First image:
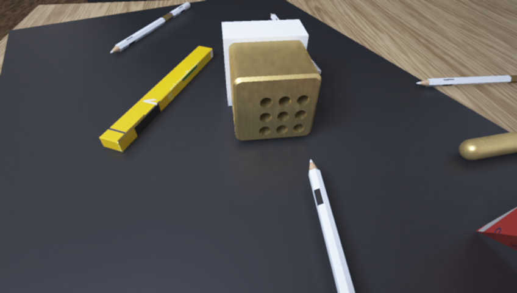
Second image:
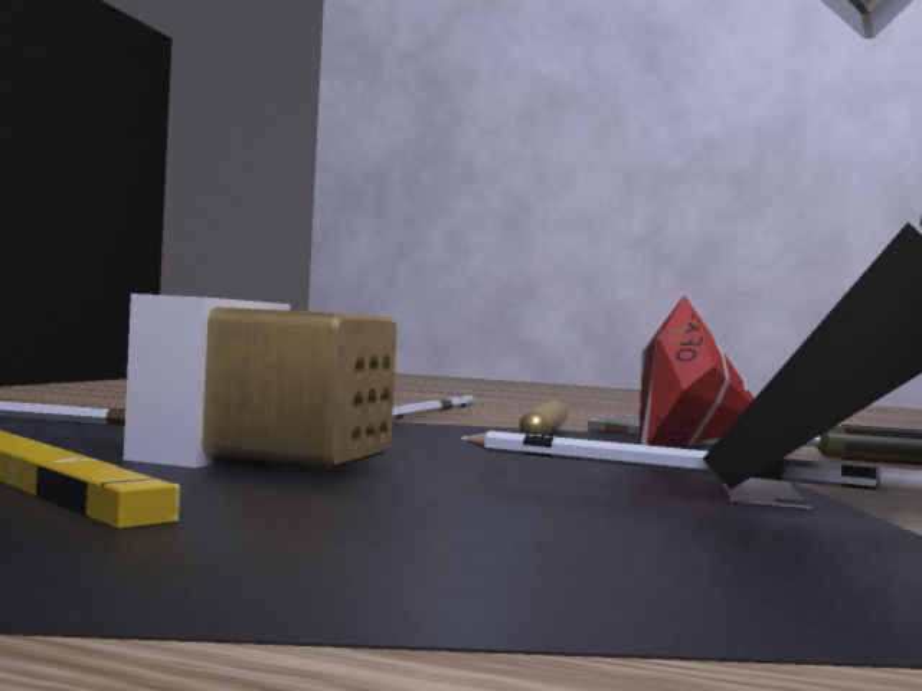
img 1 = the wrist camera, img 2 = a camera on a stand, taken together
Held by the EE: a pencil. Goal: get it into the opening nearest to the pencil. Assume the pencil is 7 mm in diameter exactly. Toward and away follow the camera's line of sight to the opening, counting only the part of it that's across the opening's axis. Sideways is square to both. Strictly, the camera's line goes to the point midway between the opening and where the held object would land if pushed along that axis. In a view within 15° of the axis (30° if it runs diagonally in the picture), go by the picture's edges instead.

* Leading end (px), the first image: (310, 160)
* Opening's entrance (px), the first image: (298, 128)
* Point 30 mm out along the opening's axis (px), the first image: (310, 161)
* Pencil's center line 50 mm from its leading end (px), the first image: (331, 236)
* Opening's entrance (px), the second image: (383, 430)
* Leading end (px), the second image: (461, 438)
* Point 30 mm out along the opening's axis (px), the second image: (463, 438)
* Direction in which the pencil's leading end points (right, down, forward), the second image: [-0.93, -0.05, 0.37]
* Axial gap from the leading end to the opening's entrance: 29 mm
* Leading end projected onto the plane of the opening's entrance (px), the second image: (383, 431)
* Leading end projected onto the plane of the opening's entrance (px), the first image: (299, 128)

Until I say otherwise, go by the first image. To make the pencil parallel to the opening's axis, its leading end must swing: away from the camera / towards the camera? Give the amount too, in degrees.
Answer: Towards, 1.5°

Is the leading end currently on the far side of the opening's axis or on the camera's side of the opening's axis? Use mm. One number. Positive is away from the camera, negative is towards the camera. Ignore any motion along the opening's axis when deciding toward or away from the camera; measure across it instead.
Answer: 1
